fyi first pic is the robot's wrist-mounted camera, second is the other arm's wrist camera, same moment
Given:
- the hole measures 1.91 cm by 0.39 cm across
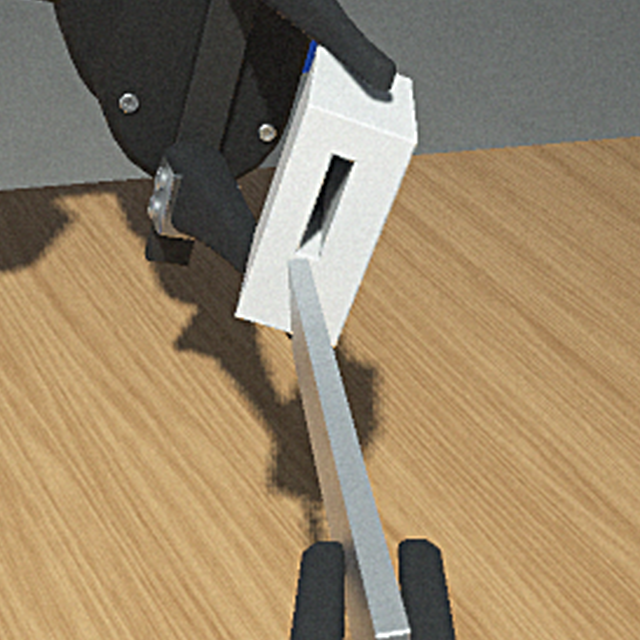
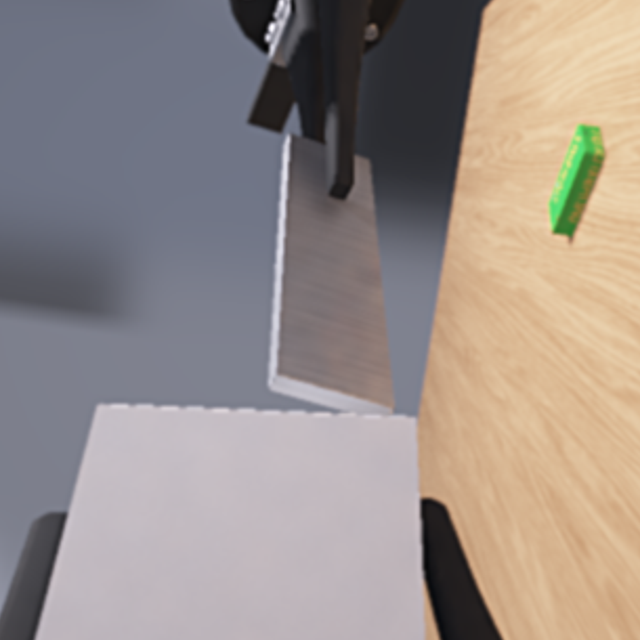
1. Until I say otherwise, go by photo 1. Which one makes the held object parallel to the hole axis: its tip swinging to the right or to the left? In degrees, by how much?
11° right
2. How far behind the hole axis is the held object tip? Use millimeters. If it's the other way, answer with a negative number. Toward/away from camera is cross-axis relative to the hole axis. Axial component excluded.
14.5
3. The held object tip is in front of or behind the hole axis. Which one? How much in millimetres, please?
14.5 mm behind
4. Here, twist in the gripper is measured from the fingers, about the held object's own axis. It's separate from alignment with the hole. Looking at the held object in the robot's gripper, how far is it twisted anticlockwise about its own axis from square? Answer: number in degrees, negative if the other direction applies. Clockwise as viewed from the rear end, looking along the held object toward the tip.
0
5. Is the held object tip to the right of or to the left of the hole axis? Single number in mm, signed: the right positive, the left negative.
-2.4
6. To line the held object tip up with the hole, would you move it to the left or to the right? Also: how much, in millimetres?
2.4 mm right
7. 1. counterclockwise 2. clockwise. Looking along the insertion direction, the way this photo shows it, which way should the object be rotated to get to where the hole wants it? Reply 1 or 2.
2
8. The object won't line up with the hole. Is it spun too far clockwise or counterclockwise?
It's spun 20° too far counterclockwise.
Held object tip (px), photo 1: (299, 307)
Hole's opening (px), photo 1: (325, 208)
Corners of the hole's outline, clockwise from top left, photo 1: (332, 155), (354, 163), (318, 259), (297, 252)
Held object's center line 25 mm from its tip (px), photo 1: (320, 392)
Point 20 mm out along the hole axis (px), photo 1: (320, 262)
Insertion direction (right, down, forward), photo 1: [-0.03, -0.47, 0.88]
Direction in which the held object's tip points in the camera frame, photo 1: [-0.21, -0.48, 0.85]
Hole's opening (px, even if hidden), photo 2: (225, 444)
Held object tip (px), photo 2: (331, 399)
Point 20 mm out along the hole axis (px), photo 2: (240, 337)
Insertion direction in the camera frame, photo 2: [-0.06, 0.71, -0.70]
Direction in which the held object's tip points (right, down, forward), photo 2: [-0.02, 0.58, -0.82]
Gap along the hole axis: 9.2 mm
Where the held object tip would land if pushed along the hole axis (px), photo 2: (329, 451)
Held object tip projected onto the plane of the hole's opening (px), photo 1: (303, 281)
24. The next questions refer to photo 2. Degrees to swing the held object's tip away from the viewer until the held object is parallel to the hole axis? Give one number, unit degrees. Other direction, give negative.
10
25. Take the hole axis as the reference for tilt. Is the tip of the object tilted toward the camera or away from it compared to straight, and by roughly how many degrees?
Toward the camera, 10°
